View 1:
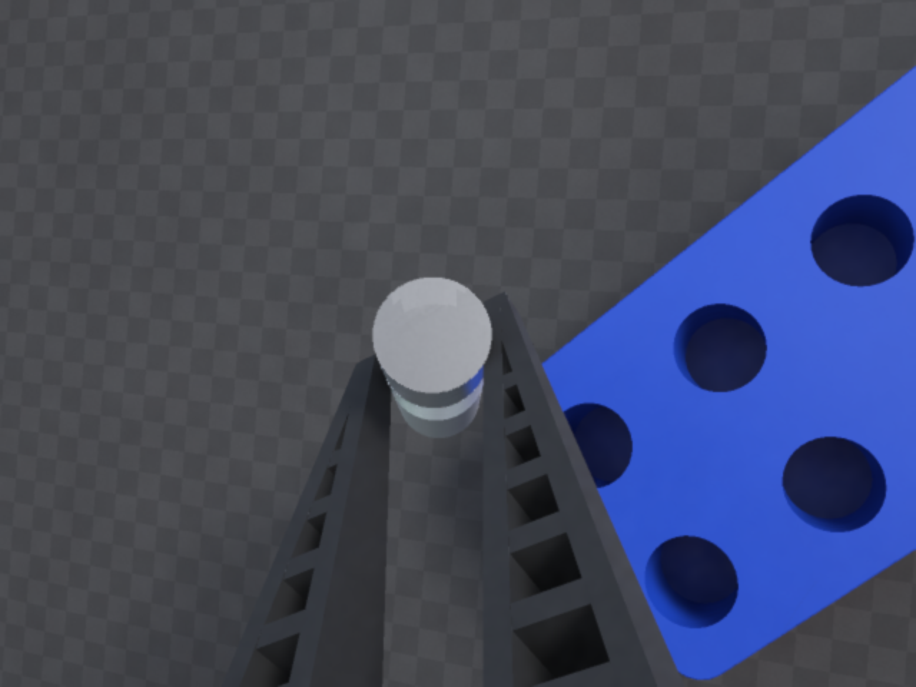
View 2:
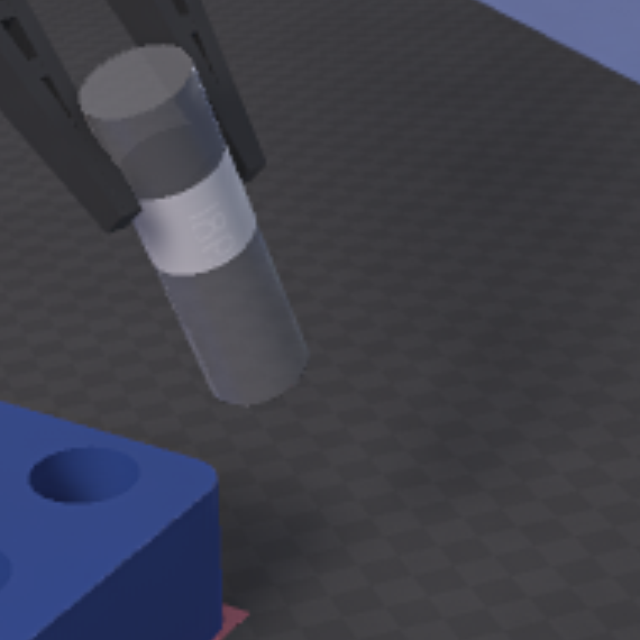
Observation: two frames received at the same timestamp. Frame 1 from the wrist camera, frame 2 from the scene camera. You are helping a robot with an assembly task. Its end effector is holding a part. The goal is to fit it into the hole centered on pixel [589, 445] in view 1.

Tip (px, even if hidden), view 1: (439, 398)
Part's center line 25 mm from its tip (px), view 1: (437, 379)
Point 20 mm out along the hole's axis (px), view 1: (571, 447)
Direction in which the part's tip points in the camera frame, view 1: [0.00, 0.22, 0.97]
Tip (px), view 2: (260, 371)
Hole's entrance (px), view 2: (84, 474)
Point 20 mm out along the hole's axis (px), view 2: (76, 381)
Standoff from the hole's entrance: 20.9 mm
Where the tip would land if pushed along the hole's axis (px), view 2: (262, 468)
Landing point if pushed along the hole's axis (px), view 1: (468, 400)
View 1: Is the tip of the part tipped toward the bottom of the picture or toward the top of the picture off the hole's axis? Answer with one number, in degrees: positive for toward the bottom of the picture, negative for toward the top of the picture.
7.5
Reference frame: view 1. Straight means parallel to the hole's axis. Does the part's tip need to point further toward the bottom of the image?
No
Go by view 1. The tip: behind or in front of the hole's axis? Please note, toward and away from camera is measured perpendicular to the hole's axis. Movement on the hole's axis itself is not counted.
Behind
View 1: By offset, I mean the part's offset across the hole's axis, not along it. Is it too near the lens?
No
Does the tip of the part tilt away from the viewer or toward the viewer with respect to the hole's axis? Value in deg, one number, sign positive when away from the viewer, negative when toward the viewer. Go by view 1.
21.0
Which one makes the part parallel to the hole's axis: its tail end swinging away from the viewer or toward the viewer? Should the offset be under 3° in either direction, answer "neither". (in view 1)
Away
